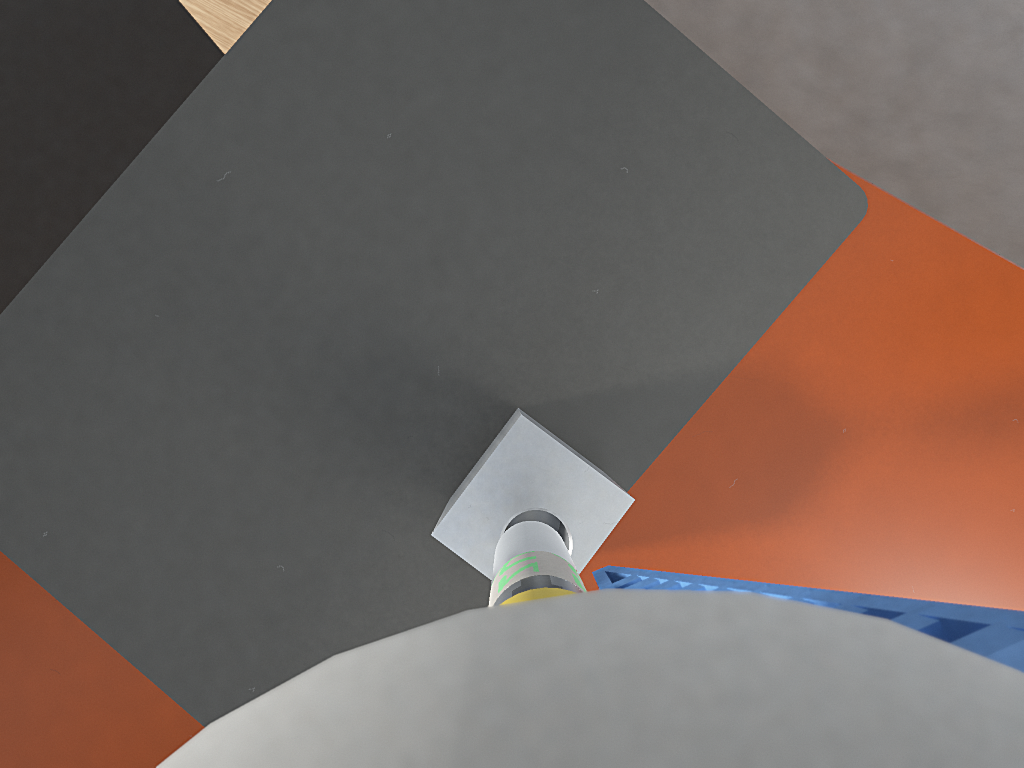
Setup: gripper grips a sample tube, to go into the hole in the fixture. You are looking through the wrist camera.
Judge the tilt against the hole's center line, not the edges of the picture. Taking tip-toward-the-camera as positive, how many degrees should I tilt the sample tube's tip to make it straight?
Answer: 4 degrees
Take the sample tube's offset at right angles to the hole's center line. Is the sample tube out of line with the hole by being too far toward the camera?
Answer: Yes
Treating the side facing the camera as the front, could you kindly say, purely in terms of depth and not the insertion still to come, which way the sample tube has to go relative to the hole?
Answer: Toward the back
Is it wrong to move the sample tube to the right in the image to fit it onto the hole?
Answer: No
